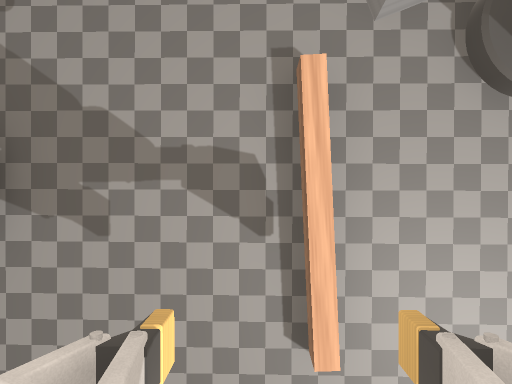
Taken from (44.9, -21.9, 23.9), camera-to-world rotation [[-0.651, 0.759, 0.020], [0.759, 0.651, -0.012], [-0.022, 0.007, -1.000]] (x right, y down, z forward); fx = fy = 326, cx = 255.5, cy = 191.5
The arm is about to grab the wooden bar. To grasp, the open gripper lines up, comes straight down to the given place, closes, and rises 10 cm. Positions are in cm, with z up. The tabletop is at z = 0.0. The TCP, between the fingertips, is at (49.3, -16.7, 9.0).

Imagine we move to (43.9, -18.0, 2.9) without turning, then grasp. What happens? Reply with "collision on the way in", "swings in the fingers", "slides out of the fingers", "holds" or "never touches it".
never touches it

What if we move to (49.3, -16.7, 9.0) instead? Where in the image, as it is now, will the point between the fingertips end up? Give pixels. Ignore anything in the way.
(285, 336)

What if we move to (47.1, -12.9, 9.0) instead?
(381, 356)

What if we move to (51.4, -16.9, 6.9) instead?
(254, 346)
